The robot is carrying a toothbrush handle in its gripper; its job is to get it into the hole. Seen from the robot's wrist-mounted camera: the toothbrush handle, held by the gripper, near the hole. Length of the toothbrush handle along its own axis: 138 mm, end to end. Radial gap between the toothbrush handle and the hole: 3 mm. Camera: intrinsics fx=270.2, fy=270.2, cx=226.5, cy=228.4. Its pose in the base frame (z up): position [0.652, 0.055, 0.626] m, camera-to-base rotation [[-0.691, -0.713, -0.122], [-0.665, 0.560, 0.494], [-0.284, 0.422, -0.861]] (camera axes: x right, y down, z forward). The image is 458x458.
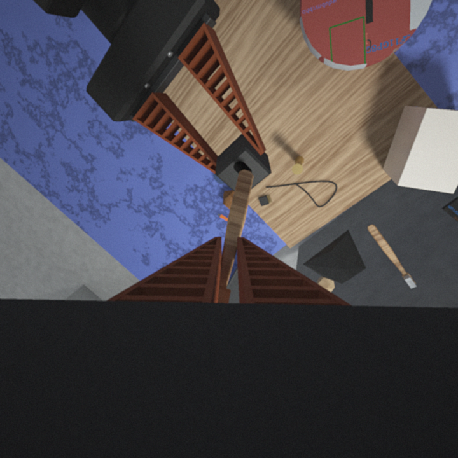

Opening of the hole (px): (242, 169)
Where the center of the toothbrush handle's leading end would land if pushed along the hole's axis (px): (246, 165)
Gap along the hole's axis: 11.2 mm

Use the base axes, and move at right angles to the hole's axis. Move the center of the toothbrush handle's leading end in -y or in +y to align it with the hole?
+y

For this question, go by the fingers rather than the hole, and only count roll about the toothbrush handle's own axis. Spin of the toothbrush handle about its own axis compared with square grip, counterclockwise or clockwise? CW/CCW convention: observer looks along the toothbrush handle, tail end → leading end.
Clockwise

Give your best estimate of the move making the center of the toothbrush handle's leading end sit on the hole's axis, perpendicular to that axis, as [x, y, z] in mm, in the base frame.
[0.0, 4.8, 0.0]

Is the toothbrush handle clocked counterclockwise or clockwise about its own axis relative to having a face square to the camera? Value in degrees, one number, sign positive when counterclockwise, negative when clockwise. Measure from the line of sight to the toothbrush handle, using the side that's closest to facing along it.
-8

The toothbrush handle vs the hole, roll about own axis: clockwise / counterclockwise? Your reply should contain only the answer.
Counterclockwise

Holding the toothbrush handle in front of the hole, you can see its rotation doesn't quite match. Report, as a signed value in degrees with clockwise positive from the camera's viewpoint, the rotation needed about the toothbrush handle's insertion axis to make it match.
+29 degrees

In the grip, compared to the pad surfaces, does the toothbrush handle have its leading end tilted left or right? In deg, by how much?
Right, 9°

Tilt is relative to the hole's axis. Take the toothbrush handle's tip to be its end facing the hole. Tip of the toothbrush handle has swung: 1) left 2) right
2

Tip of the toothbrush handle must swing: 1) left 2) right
1

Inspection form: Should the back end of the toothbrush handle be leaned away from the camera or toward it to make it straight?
The back end should be leaned 8° toward the camera.

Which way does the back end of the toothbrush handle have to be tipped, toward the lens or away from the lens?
Toward the lens
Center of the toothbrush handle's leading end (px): (246, 172)

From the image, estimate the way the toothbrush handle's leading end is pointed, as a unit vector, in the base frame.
[0.33, -0.22, -0.92]
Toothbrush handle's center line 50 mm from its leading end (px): (237, 213)

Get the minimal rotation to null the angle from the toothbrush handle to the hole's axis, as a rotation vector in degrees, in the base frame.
[12, -1, 4]
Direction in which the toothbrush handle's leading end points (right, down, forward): [0.18, -0.74, 0.64]
